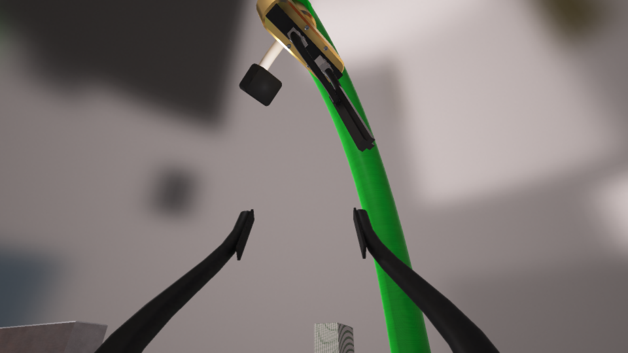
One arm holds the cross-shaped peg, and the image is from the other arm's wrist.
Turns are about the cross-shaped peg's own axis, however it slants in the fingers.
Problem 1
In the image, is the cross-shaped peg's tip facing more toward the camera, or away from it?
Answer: toward
